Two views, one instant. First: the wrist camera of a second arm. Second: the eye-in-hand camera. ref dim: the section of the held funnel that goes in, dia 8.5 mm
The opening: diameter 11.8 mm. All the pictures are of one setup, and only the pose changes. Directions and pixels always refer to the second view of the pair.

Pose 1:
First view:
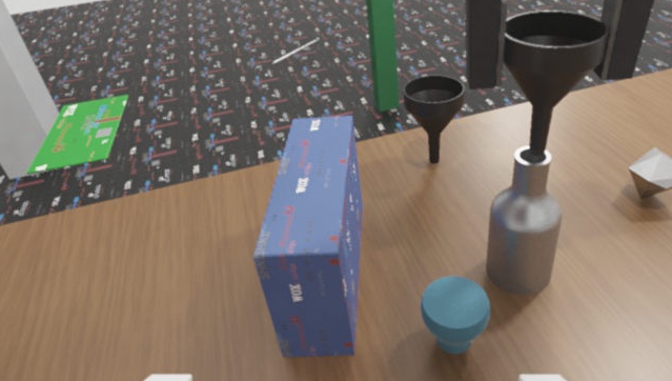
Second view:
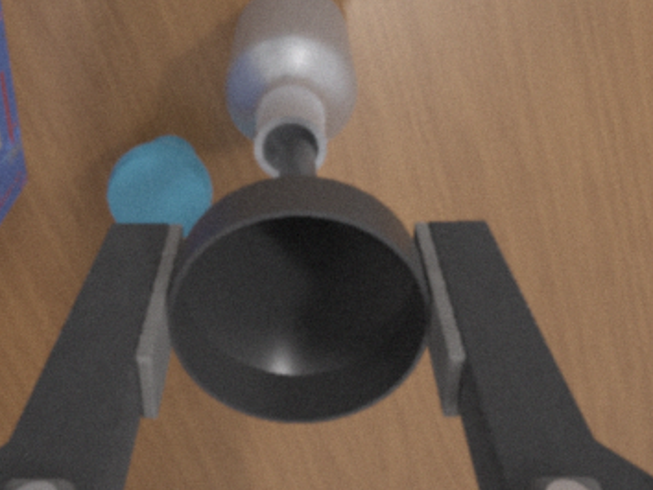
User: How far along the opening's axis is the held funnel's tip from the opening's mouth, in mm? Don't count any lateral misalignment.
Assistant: 2.1 mm

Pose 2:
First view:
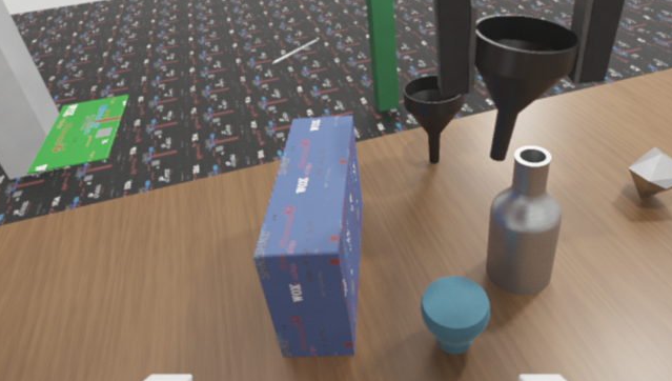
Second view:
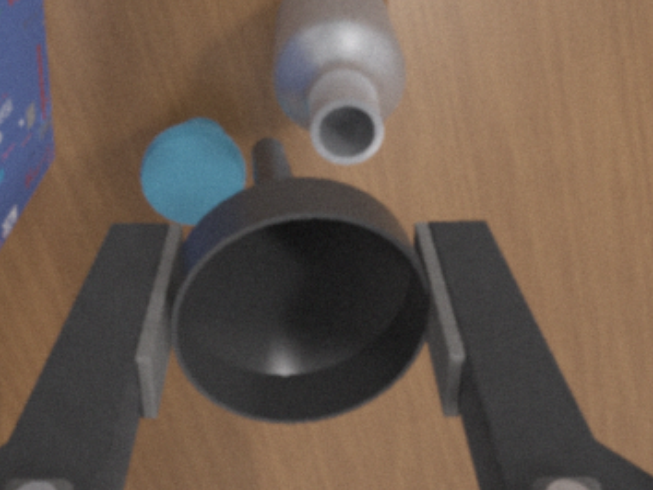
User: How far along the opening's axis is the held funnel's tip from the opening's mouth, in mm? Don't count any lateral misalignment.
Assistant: 3.1 mm

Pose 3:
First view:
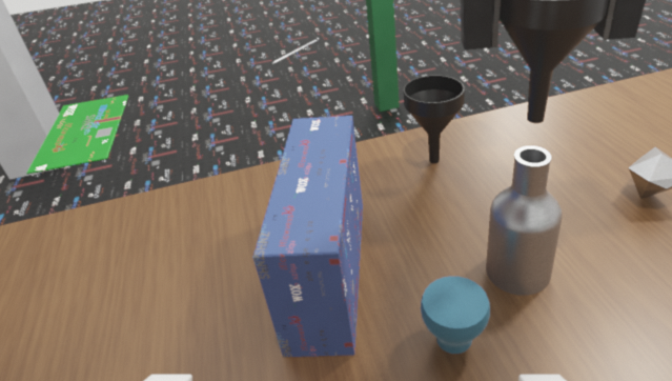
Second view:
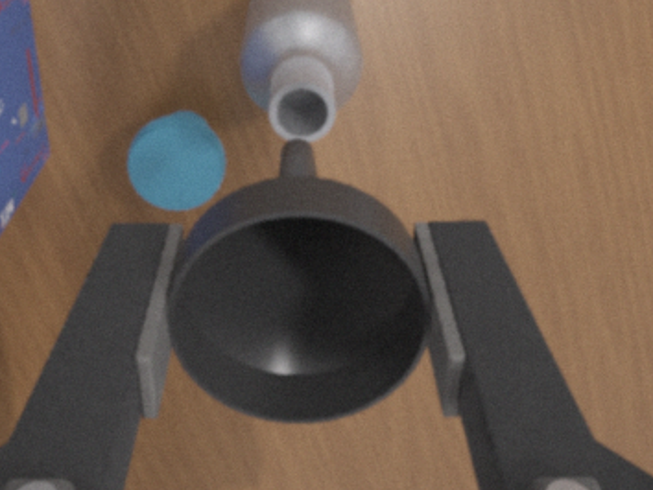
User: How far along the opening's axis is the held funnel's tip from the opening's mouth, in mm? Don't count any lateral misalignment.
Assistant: 18.8 mm

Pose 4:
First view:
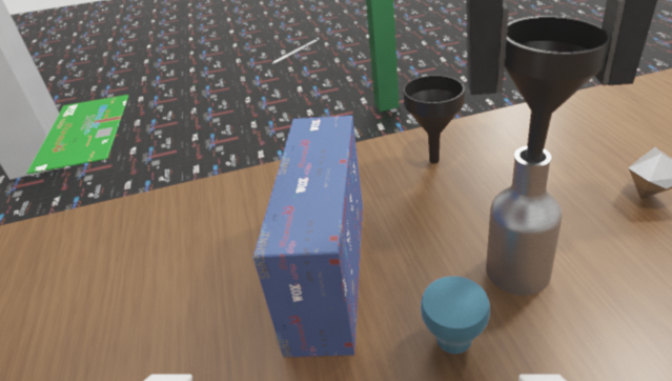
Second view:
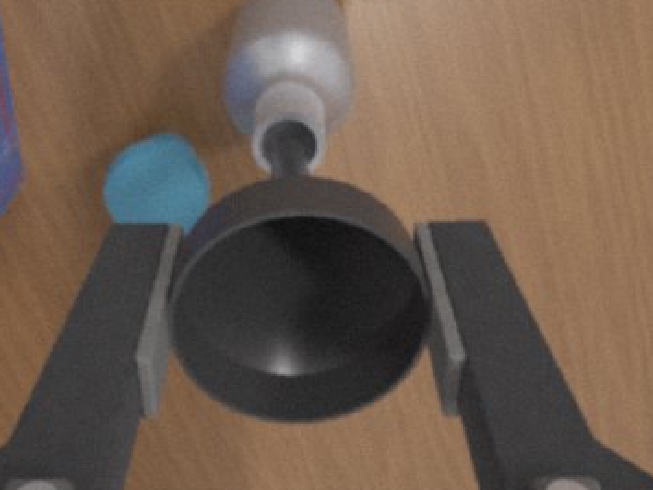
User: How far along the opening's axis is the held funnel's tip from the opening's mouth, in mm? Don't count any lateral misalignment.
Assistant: 0.5 mm

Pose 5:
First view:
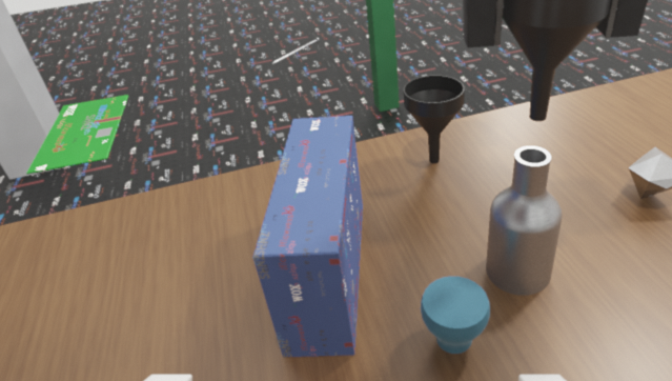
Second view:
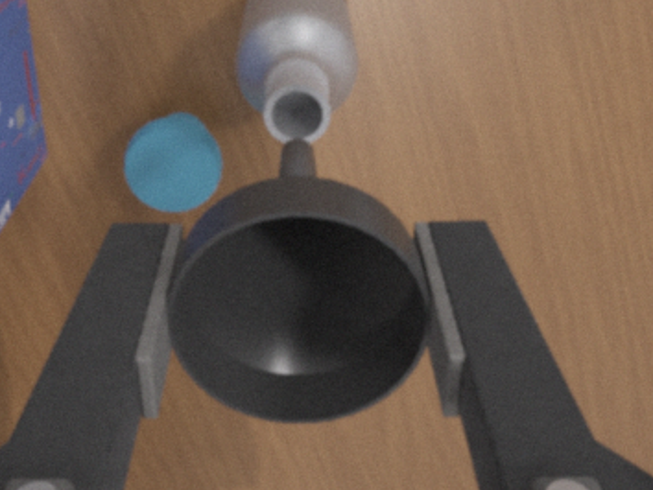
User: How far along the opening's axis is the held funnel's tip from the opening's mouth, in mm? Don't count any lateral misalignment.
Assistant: 19.2 mm

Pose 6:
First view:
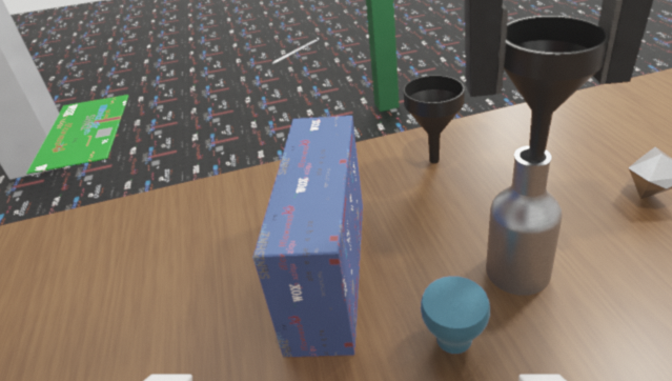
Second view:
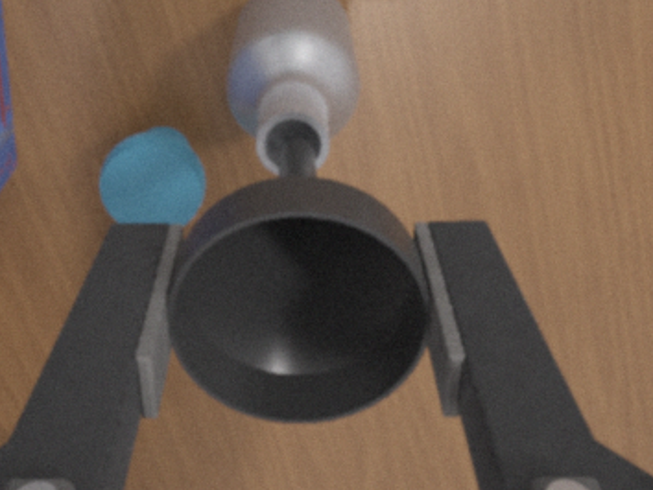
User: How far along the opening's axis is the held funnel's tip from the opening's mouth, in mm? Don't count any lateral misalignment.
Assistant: 0.6 mm
